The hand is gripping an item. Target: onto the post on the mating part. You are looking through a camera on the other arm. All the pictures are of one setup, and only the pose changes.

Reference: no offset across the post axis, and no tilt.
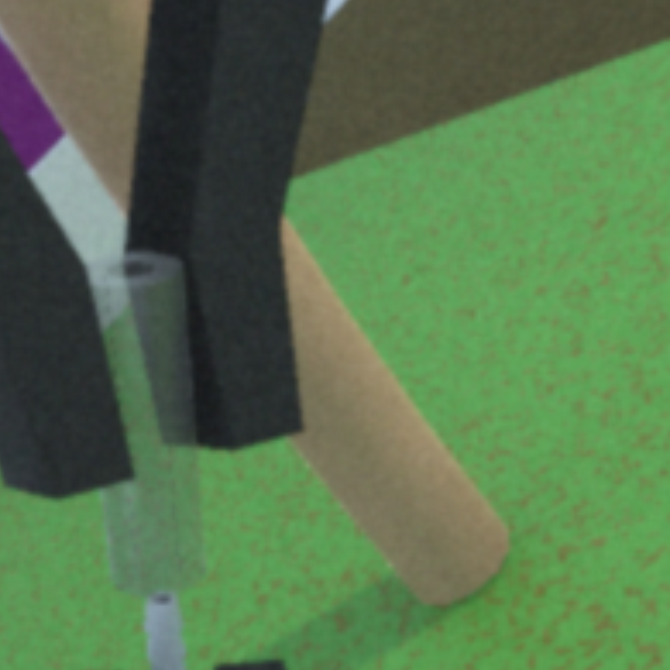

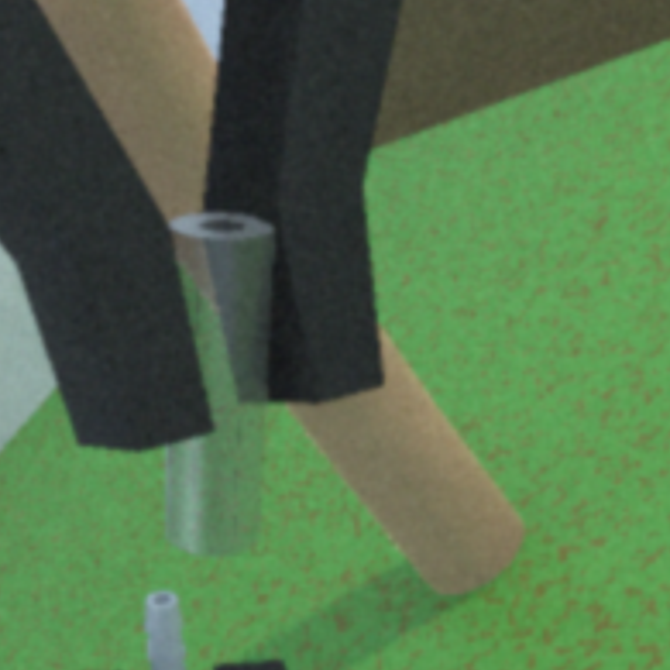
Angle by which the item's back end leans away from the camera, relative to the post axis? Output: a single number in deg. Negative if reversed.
3
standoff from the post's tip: 6 mm

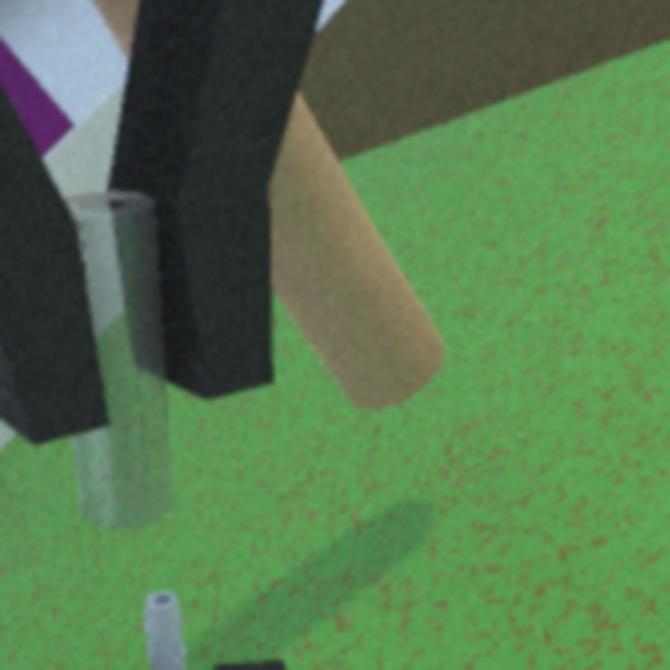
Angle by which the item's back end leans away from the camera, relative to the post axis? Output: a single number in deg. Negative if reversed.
1
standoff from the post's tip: 7 mm

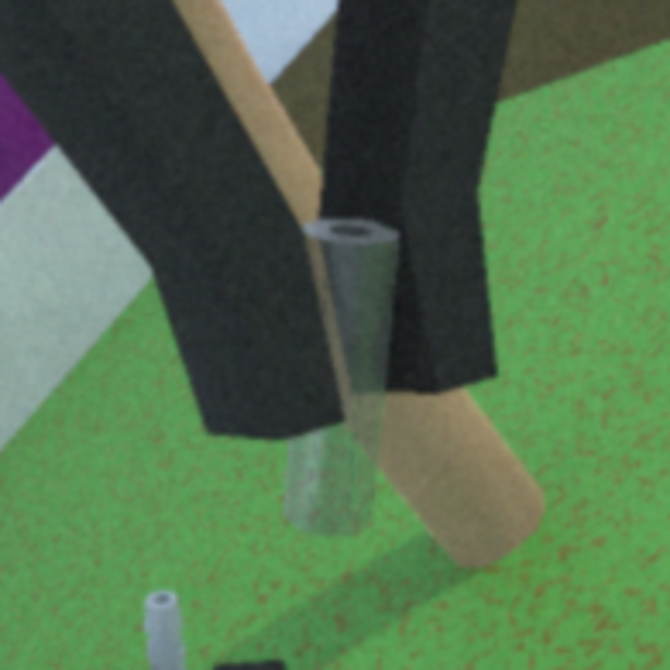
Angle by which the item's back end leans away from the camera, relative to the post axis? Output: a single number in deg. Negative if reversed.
2
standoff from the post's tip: 1 mm

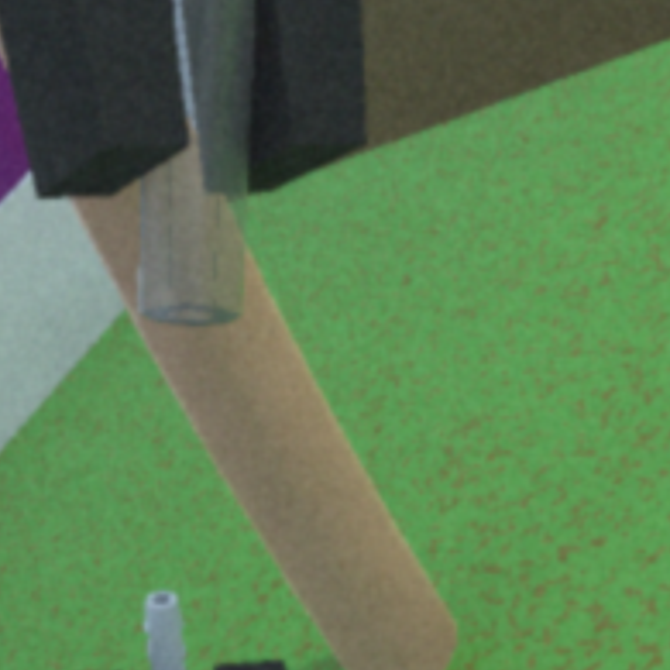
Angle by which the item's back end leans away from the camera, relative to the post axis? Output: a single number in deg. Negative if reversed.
8
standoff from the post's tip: 30 mm

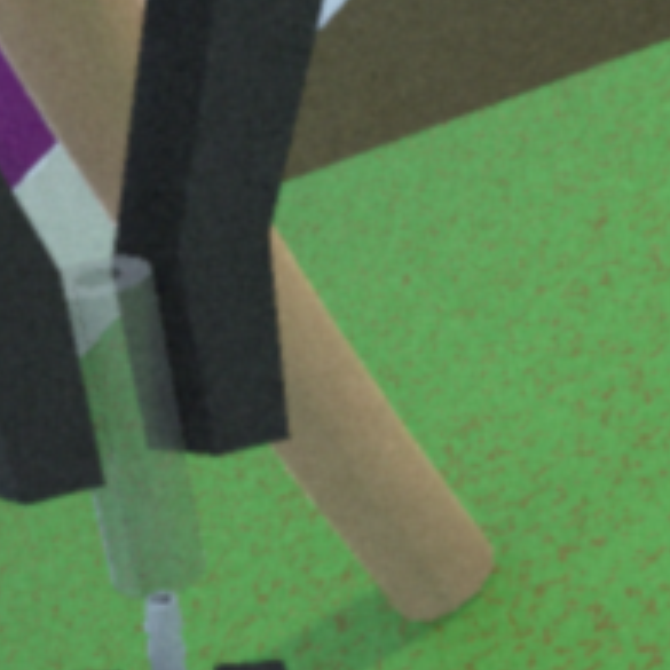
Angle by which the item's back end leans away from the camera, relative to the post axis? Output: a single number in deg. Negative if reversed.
-2
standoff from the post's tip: 3 mm

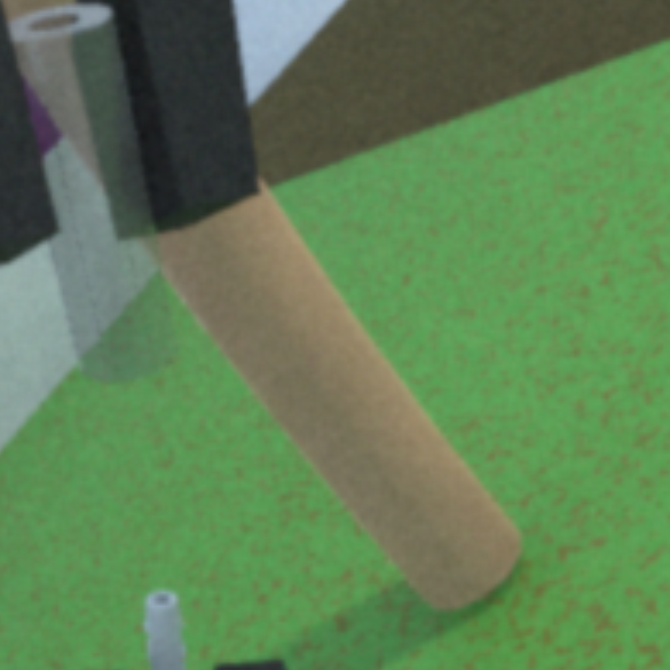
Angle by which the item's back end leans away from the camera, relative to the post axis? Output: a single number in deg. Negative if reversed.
-7
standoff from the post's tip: 25 mm

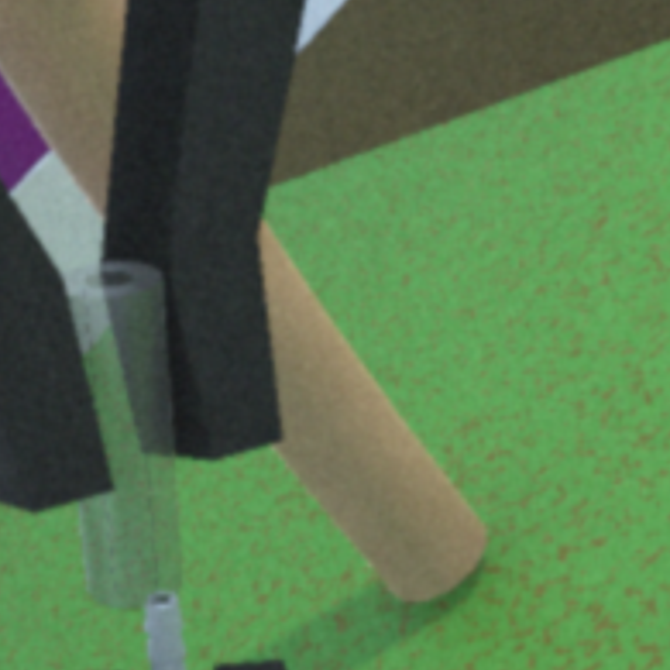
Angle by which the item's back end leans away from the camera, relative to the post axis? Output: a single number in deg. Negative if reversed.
0
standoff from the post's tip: 3 mm
